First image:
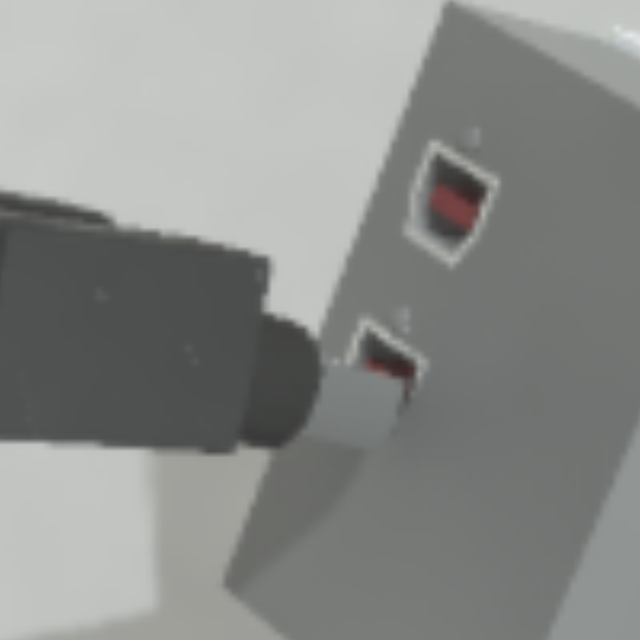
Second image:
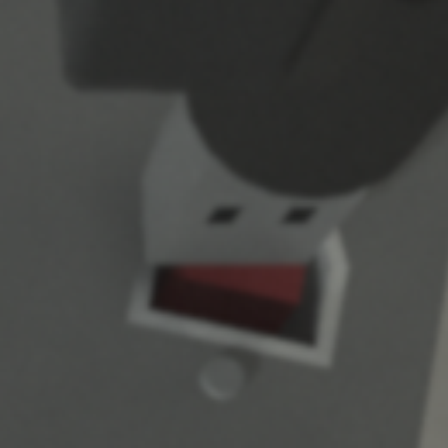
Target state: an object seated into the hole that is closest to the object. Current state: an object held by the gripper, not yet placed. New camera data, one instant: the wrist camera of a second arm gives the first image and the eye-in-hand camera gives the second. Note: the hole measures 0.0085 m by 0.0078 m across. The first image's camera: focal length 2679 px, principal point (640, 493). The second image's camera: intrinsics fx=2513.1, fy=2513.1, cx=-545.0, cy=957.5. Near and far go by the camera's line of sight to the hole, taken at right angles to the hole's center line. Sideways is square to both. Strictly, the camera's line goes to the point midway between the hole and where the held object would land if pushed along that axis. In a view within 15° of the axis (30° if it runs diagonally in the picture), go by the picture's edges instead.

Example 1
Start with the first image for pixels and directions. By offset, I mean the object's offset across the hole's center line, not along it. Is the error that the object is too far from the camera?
No

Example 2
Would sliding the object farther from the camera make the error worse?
No

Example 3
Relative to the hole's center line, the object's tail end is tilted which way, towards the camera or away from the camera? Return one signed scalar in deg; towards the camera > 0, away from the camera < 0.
2

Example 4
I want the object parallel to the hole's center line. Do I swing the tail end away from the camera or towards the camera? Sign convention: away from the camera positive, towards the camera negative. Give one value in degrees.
2

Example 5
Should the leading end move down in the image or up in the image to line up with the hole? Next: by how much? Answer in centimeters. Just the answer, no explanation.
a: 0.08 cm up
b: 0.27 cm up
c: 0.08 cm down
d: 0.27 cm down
b

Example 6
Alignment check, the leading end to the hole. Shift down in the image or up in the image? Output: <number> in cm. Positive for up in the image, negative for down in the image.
0.27

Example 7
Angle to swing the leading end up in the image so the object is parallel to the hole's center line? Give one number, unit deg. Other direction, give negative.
7

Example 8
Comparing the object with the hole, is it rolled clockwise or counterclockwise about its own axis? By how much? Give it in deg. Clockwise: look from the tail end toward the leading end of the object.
14° counterclockwise

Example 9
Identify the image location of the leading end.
(368, 409)

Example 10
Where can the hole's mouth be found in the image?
(378, 382)

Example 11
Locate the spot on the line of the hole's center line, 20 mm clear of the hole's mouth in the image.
(219, 364)

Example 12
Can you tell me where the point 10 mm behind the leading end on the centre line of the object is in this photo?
(294, 389)

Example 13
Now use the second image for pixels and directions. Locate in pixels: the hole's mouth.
(244, 261)

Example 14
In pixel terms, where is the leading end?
(222, 194)

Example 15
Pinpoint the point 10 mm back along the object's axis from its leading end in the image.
(288, 97)

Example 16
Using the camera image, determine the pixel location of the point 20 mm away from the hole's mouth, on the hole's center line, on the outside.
(393, 14)

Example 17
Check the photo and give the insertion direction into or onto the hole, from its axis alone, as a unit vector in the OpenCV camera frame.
[-0.01, 0.25, 0.97]

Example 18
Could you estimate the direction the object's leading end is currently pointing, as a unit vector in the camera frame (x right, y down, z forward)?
[0.00, 0.14, 0.99]

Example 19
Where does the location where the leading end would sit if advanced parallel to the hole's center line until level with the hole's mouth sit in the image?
(210, 216)

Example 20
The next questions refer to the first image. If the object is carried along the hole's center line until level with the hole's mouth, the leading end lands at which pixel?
(383, 411)

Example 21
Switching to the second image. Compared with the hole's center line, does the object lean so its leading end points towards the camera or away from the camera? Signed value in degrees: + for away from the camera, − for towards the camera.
6
